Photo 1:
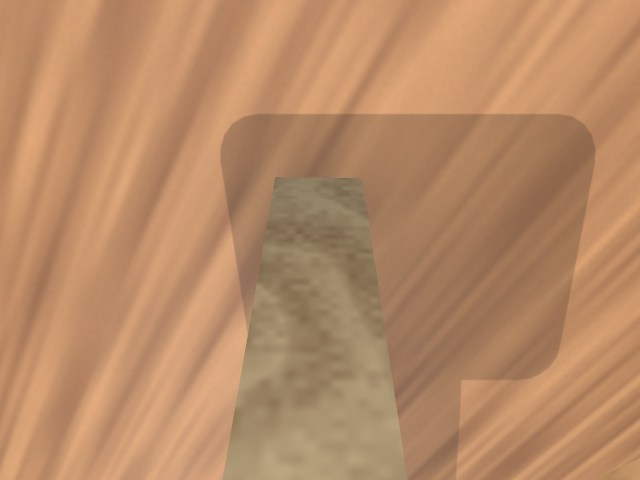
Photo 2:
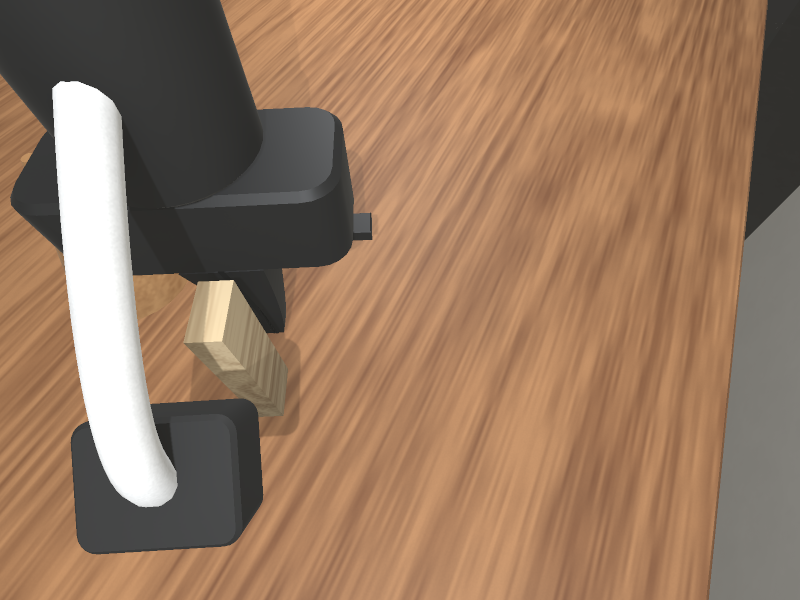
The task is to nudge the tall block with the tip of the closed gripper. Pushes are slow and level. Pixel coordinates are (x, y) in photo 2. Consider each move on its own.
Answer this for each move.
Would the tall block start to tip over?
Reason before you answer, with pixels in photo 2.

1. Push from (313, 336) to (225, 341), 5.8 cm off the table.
Center of mass: (247, 358)
The push is 5.8 cm up, and the edge of the base is 0.8 cm past the center of mass.
Tipping takes table friction over about 0.1, and most tables have more.
Answer: Yes.

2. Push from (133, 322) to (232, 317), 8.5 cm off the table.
Center of mass: (247, 358)
The push is 8.5 cm up, and the edge of the base is 0.7 cm past the center of mass.
Tipping takes table friction over about 0.1, and most tables have more.
Answer: Yes.
